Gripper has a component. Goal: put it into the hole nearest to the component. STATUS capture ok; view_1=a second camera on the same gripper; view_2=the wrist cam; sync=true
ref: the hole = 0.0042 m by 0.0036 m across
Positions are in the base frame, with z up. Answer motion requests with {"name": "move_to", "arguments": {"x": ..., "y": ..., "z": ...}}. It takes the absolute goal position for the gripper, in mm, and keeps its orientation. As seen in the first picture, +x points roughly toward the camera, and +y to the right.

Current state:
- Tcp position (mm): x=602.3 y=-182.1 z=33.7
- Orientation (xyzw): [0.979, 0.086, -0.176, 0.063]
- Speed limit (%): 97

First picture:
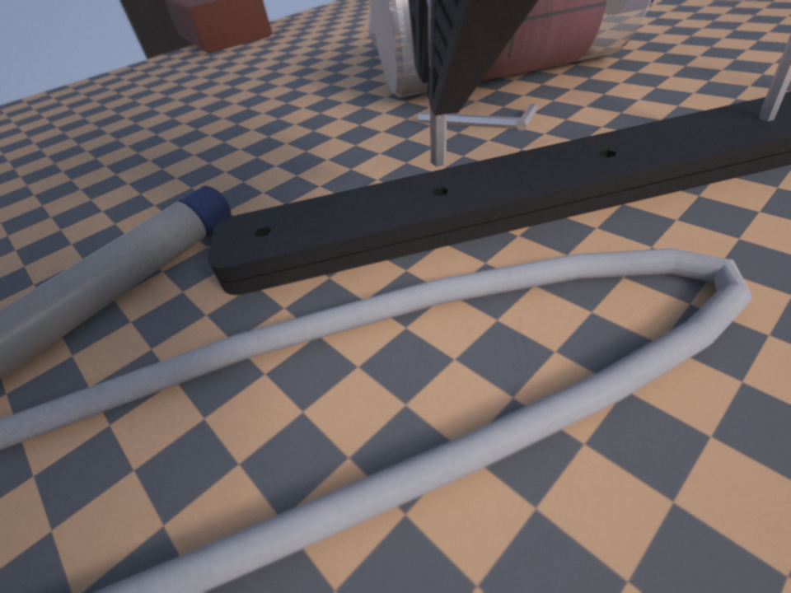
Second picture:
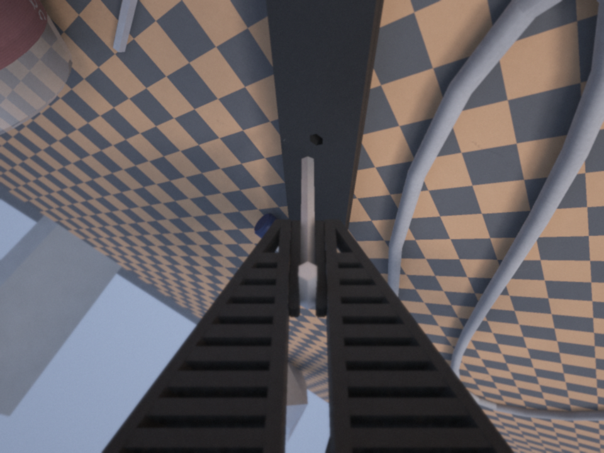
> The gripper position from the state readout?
x=602.3 y=-182.1 z=33.7
